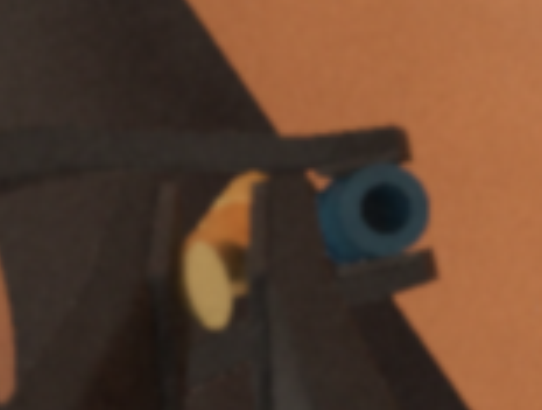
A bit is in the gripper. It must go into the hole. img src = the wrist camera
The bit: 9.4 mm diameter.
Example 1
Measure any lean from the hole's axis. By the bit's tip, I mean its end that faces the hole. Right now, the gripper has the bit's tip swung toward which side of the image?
Right
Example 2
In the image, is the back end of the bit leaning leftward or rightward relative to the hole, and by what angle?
Leftward, 8°
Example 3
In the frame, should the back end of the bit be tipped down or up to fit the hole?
up
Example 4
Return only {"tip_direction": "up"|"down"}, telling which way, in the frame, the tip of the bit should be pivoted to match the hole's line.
{"tip_direction": "down"}
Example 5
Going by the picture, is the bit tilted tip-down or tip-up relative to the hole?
tip-up
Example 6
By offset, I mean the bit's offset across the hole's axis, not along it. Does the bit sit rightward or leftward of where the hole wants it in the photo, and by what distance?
Leftward, 29 mm
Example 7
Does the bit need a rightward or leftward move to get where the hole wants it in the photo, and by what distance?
Rightward, 29 mm
